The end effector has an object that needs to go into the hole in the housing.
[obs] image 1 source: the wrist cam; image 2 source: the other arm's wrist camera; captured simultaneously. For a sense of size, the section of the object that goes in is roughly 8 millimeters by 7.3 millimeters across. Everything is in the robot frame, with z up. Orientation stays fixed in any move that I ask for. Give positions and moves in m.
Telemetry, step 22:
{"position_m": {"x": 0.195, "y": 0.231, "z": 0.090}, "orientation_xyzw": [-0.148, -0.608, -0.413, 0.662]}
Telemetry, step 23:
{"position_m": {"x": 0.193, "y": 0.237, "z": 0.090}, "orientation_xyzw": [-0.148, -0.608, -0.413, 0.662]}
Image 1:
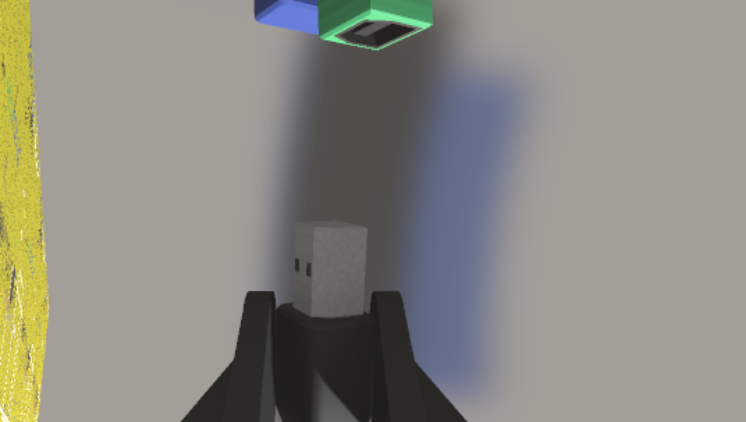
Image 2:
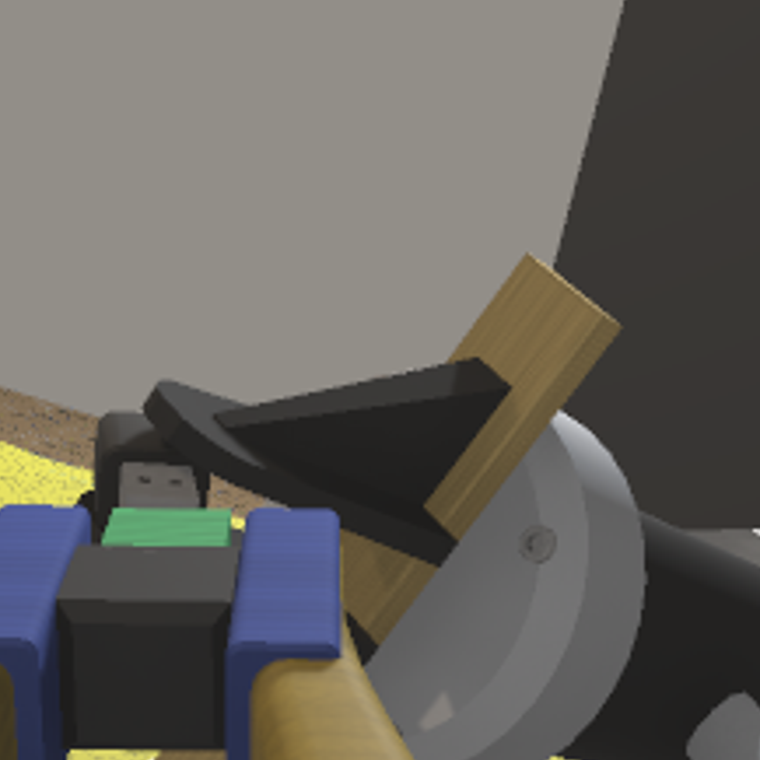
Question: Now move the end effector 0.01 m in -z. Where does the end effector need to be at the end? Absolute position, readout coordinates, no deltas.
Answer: {"x": 0.193, "y": 0.237, "z": 0.080}

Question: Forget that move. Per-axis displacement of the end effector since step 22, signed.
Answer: {"x": -0.002, "y": 0.006, "z": 0.000}

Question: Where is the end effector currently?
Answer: {"x": 0.193, "y": 0.237, "z": 0.090}

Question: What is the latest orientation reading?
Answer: [-0.148, -0.608, -0.413, 0.662]
